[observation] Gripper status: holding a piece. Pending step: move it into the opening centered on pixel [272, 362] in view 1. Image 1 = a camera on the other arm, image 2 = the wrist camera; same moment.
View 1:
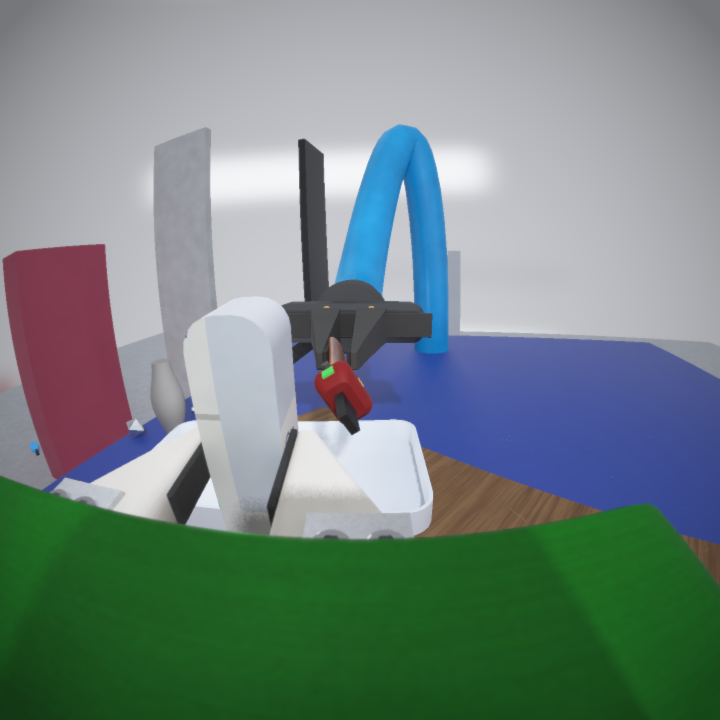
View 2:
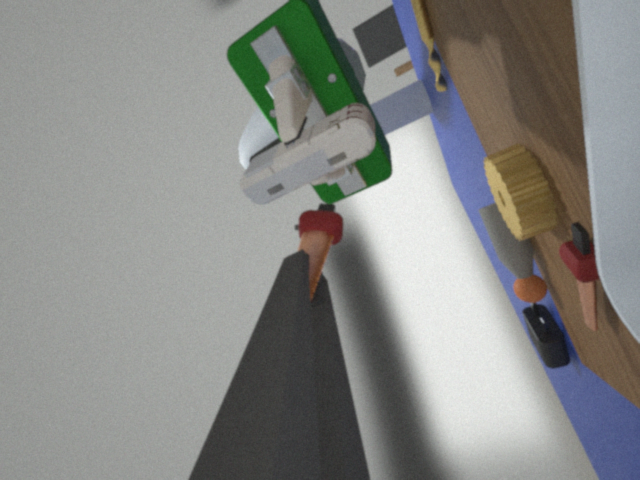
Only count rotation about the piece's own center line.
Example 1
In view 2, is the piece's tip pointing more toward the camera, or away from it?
Away
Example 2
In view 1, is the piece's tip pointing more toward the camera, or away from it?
Toward
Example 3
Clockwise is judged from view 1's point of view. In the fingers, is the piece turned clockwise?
No
